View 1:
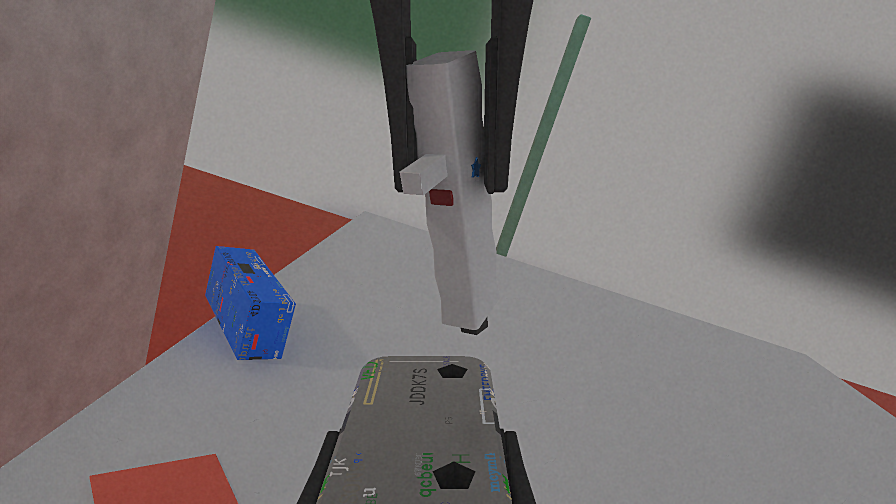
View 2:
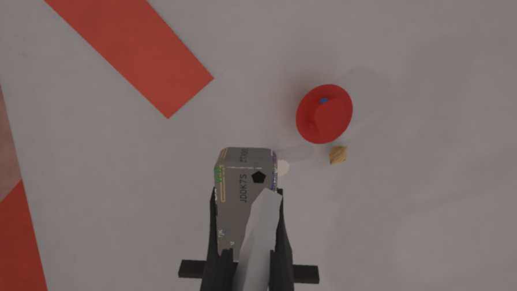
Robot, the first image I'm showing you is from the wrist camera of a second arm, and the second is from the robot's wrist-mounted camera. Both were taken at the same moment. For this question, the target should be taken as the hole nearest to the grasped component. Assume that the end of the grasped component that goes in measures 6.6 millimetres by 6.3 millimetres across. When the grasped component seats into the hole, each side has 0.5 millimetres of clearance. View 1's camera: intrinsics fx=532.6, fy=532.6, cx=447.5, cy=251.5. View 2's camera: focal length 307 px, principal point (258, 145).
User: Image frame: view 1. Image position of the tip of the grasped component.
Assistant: (473, 327)

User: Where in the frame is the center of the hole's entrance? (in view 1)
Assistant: (452, 371)

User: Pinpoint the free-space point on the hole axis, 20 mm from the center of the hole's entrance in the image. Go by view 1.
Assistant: (452, 295)

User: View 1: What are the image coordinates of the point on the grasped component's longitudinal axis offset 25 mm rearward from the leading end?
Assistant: (462, 234)

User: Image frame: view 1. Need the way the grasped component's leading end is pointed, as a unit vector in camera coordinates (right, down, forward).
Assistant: [0.12, 0.88, 0.46]

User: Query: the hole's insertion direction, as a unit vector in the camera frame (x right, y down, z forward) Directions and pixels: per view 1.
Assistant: [0.00, 0.97, 0.26]

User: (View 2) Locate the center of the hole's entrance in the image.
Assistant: (258, 177)

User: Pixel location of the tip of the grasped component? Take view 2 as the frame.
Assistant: (268, 193)

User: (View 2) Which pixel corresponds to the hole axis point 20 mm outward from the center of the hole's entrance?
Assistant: (256, 199)

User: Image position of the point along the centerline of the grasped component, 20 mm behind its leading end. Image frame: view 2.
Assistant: (261, 226)

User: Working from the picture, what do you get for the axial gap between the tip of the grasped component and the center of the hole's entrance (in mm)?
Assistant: 12.4

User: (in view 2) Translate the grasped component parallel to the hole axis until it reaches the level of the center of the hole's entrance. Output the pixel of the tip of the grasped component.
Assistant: (268, 180)

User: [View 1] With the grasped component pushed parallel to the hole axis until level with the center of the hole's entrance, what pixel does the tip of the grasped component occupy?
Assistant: (473, 374)

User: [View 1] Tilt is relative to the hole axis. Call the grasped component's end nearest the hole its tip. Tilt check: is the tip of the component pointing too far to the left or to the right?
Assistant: right

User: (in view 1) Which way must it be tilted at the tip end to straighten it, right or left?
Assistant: left

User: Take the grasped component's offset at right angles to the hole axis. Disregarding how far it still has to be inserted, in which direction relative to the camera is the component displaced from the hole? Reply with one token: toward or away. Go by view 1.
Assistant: toward

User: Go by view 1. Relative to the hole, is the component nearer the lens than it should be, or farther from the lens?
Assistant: Nearer

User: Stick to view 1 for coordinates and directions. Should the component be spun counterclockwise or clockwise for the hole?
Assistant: Counterclockwise

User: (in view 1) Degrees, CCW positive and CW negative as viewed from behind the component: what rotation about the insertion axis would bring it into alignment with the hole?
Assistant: 27°

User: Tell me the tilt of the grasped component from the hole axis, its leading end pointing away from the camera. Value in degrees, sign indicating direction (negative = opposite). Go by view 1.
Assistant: +13

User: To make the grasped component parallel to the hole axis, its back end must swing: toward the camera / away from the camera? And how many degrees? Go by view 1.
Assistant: 13° away

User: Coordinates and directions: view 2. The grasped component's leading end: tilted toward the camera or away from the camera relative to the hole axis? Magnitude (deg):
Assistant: 13° toward

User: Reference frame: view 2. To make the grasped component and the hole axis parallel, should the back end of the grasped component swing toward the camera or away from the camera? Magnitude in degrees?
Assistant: 13° toward

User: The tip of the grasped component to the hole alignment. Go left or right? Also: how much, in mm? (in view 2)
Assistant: 5.2 mm left

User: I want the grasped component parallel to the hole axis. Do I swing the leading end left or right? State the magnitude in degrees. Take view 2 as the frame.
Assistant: 6° left
